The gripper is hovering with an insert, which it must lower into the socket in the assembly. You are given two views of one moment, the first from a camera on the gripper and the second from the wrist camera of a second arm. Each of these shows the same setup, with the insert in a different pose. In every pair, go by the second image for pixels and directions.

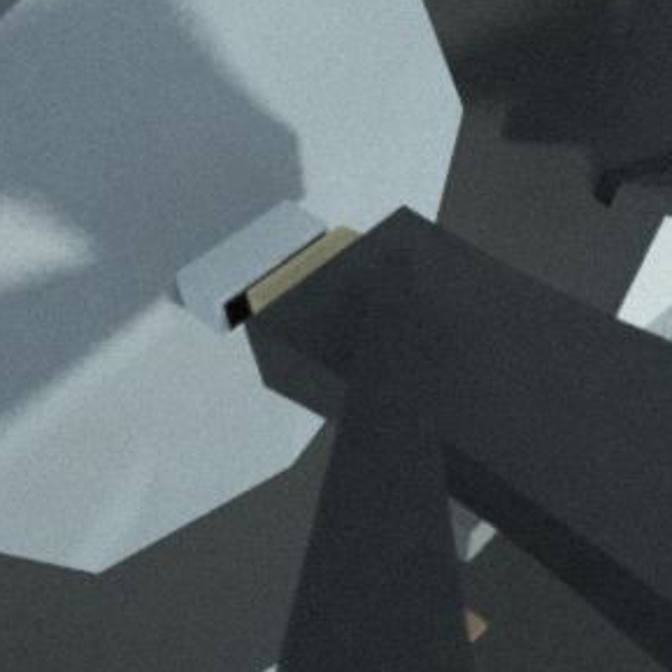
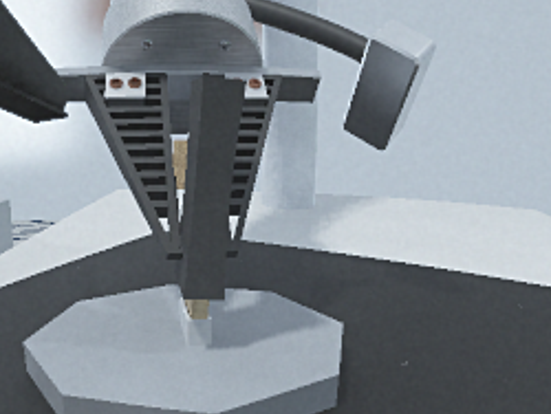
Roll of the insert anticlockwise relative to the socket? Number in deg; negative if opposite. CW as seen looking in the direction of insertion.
-0.4
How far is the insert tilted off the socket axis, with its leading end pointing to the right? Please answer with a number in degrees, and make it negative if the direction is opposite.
-4.8
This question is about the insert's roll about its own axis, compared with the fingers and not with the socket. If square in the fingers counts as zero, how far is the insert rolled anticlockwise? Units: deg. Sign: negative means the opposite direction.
0.0
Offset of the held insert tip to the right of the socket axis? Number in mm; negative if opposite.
0.2
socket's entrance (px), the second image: (194, 307)
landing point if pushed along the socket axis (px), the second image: (195, 310)

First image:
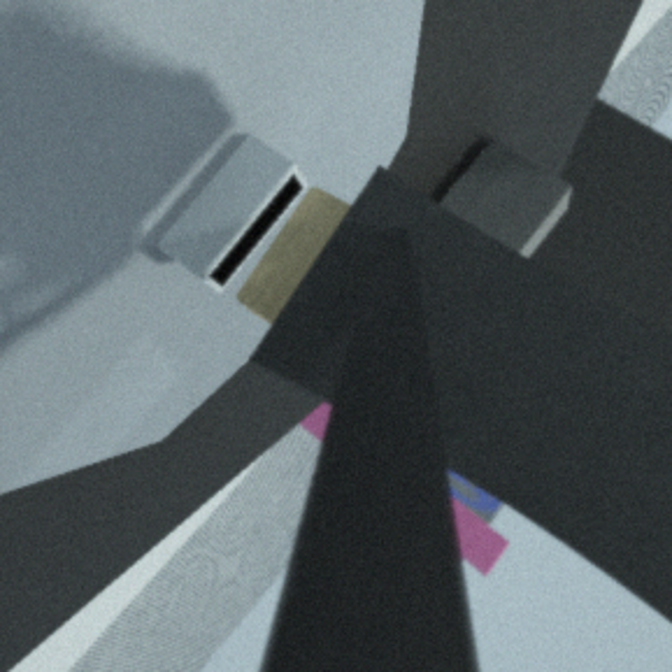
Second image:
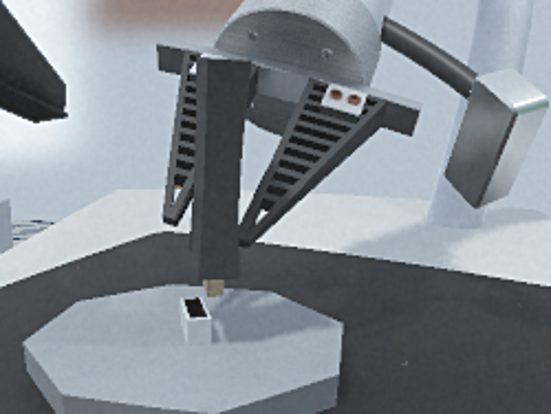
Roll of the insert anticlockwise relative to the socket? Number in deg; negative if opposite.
-1.4
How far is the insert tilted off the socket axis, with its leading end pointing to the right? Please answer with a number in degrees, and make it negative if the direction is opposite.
-1.9
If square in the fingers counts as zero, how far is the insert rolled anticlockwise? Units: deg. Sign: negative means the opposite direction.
25.6
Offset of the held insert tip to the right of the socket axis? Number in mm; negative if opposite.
6.1
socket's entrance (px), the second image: (194, 307)
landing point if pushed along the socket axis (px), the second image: (211, 305)

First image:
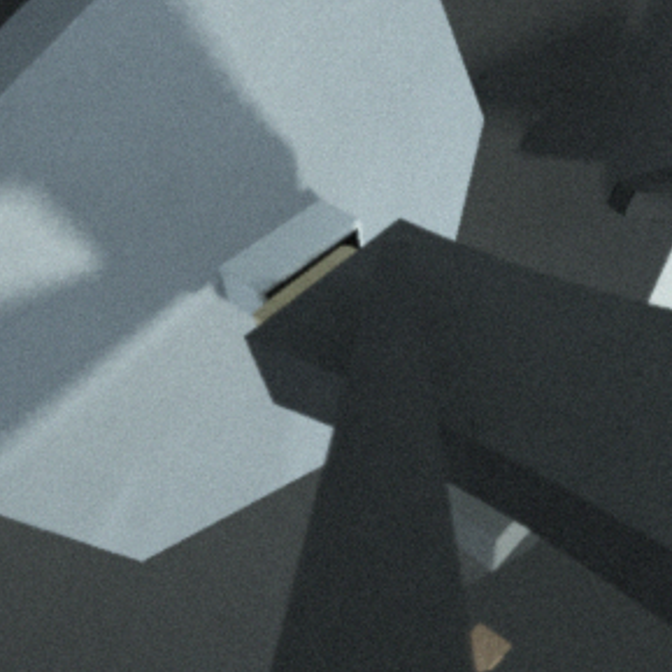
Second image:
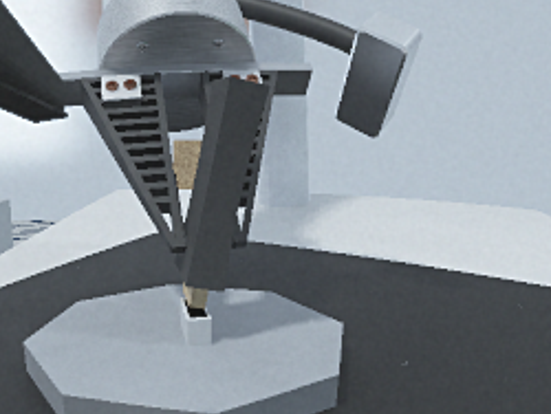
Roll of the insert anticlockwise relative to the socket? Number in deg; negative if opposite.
0.9
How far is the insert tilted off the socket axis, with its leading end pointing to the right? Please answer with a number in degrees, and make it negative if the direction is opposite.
-11.4
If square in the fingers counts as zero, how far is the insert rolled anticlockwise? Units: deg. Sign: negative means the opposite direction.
0.0
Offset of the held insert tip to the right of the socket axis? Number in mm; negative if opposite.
-0.7
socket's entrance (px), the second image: (194, 307)
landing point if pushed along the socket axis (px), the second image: (192, 303)

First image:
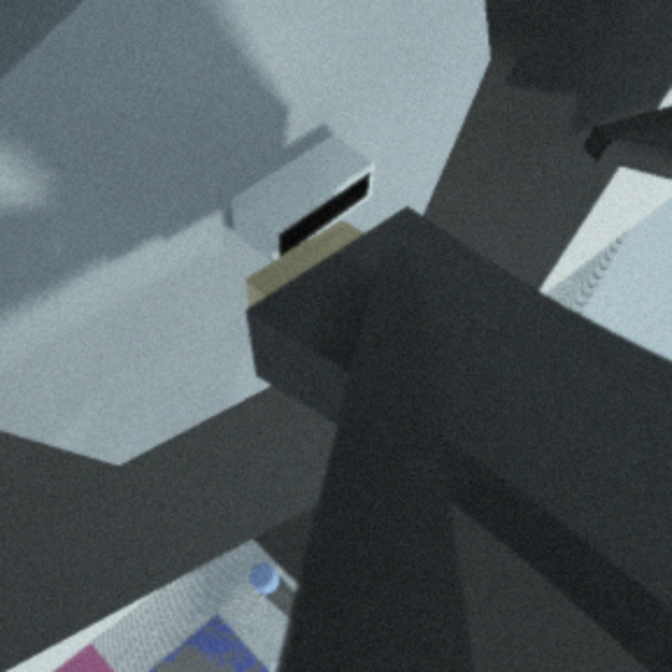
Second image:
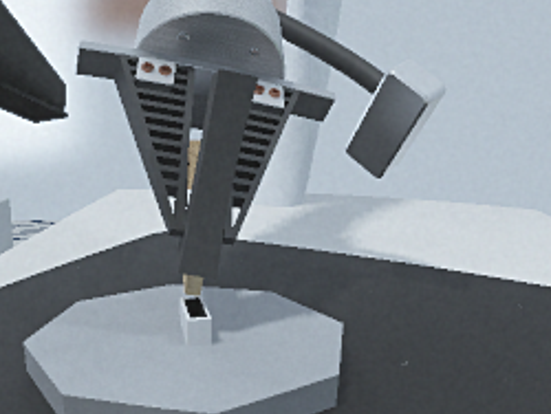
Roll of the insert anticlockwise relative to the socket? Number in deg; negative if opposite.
-4.9
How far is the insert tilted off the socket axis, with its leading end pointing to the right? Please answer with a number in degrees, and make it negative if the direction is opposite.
-10.7
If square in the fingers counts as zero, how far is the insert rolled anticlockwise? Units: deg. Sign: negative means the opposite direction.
-4.9
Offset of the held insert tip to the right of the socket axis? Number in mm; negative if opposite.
-1.4
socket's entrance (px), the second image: (194, 307)
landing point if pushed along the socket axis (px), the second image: (191, 297)
